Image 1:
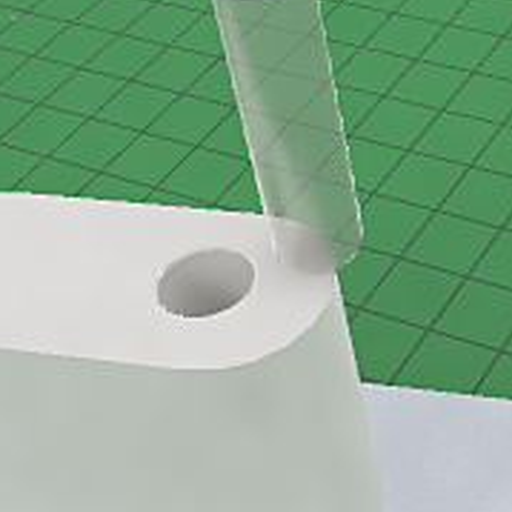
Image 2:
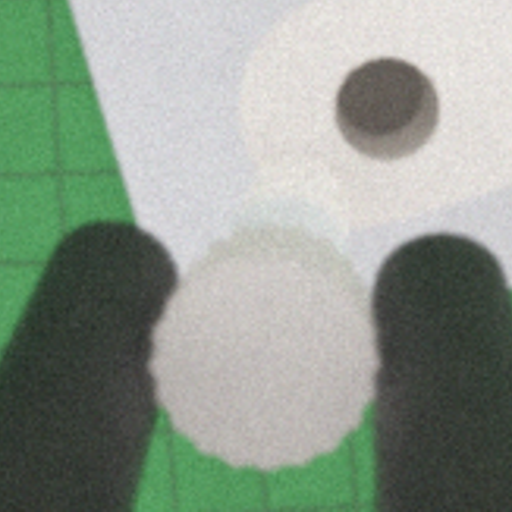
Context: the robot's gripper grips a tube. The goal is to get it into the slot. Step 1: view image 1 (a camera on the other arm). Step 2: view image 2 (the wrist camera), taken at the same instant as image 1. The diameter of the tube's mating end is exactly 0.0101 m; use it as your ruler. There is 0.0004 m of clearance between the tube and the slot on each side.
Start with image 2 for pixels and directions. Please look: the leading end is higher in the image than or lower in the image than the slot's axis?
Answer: lower

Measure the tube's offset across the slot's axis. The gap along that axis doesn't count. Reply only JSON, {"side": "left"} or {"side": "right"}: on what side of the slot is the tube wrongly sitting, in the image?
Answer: {"side": "left"}

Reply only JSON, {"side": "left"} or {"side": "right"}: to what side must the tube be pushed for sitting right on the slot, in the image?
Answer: {"side": "right"}

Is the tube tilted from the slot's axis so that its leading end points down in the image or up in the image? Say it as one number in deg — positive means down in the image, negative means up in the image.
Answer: 0
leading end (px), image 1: (319, 246)
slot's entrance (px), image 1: (205, 280)
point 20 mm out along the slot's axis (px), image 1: (164, 137)
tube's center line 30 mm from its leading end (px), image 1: (270, 23)
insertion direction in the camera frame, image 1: [0.10, 0.80, 0.59]
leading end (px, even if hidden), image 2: (298, 201)
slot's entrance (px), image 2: (387, 109)
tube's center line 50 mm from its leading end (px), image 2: (279, 289)
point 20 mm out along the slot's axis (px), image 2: (393, 125)
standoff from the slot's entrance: 0.0007 m
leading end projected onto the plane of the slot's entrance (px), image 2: (298, 200)
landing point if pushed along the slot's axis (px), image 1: (320, 251)

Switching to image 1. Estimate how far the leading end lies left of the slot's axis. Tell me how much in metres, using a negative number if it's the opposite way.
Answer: -0.0130
